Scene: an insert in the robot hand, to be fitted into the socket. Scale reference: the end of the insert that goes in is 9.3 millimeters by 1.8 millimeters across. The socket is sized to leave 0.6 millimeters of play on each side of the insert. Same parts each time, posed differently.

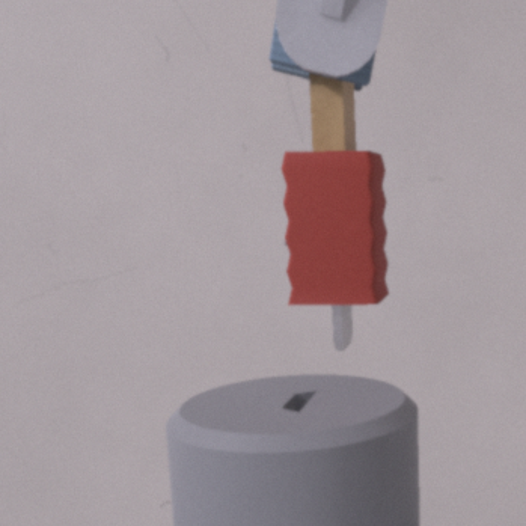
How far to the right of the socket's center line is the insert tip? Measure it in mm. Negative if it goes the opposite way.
7

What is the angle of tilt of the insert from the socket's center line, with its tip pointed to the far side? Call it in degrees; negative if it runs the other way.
-1

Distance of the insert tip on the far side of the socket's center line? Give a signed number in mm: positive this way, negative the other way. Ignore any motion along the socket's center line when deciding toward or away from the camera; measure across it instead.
23

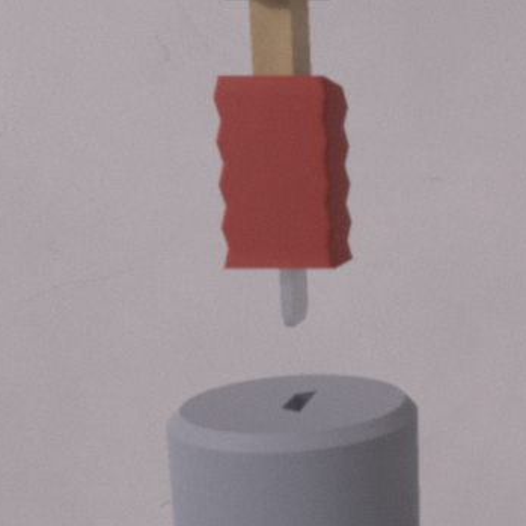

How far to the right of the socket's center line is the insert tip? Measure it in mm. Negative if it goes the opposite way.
0

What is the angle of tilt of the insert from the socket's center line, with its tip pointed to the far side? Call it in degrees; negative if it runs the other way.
0

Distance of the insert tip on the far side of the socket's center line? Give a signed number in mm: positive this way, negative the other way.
0

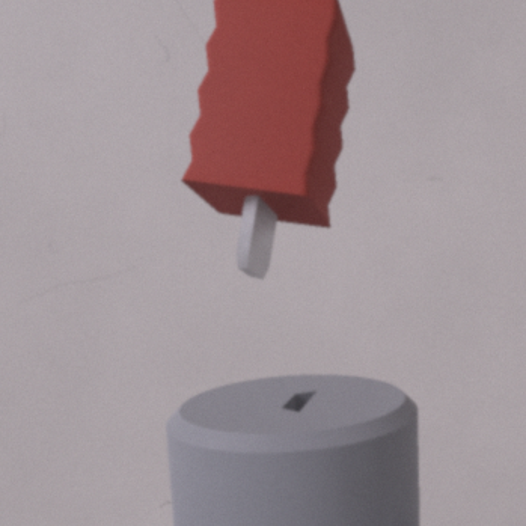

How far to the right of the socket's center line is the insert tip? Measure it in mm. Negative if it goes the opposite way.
-5

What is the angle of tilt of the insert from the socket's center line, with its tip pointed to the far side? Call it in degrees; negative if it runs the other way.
-15

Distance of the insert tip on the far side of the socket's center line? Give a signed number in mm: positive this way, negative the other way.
-15

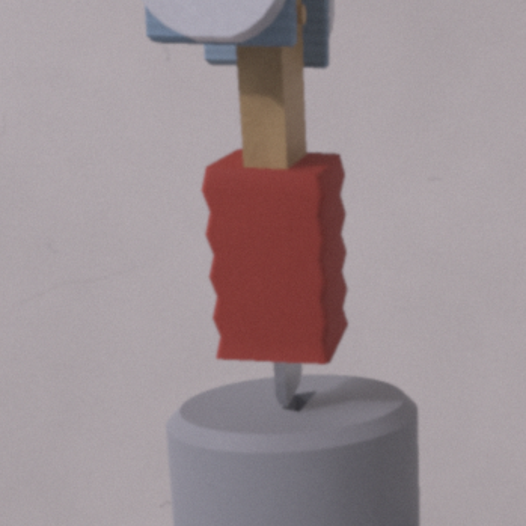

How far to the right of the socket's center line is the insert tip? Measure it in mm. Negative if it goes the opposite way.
-1

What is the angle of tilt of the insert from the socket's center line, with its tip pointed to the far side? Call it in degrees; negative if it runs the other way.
12

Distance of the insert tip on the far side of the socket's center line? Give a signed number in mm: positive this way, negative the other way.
-3

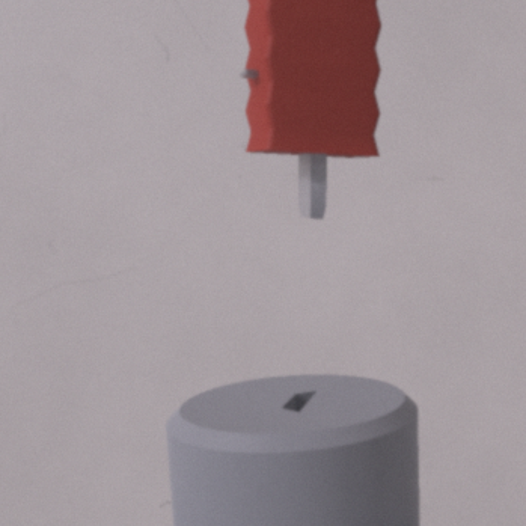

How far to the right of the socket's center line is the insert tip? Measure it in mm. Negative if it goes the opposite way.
3

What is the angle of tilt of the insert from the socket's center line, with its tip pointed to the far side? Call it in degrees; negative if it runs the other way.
0

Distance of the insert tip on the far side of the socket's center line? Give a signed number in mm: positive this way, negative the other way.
-3

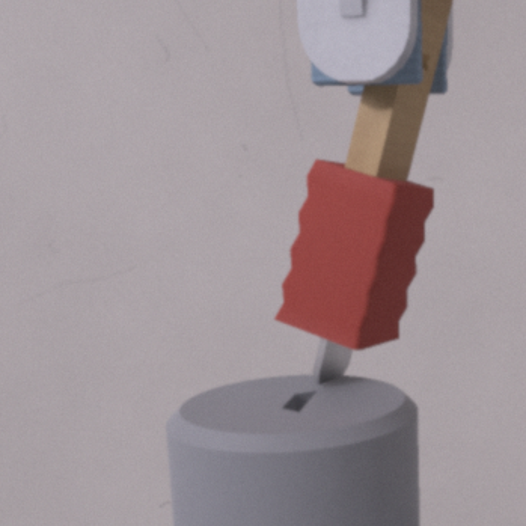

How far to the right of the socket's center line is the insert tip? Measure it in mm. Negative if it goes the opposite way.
4

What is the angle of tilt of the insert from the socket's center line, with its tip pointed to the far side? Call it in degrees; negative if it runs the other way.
6

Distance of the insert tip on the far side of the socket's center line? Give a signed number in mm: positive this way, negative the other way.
10

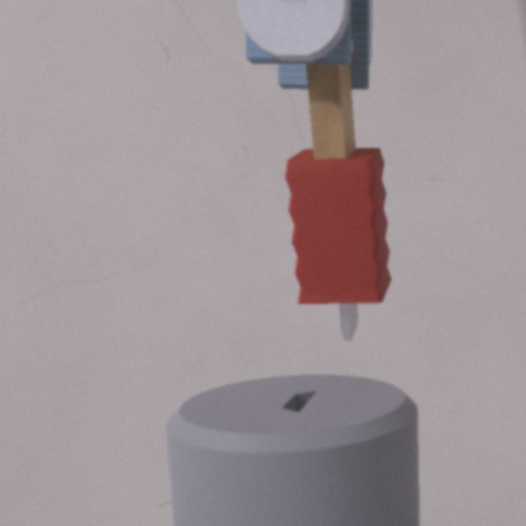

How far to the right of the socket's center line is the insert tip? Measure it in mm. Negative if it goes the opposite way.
9

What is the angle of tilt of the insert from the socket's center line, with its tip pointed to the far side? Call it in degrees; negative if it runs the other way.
10

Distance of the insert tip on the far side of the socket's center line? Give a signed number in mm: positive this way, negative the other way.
32

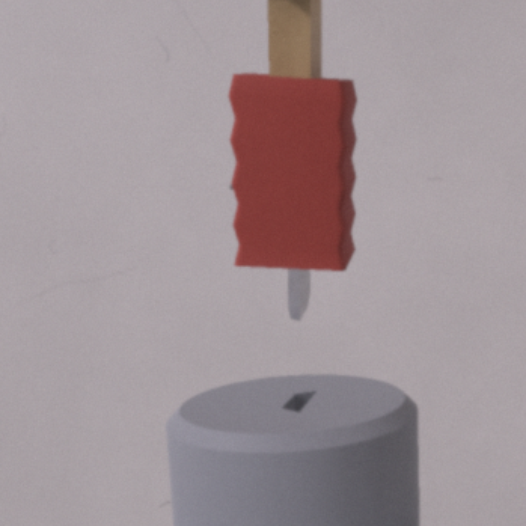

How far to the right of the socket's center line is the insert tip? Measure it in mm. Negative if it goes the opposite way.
1

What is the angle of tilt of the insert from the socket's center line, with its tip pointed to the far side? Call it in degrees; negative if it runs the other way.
8

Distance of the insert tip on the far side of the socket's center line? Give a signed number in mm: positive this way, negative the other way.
3
